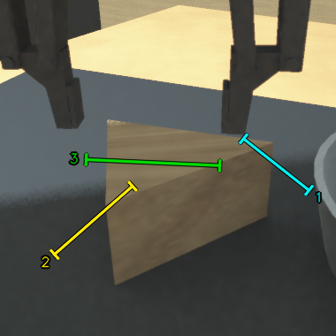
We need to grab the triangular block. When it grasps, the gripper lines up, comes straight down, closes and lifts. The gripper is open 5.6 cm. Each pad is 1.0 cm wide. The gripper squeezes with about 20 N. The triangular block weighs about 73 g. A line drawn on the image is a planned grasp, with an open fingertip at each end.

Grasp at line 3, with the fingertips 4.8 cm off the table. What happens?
The fingers miss it, and close on air.
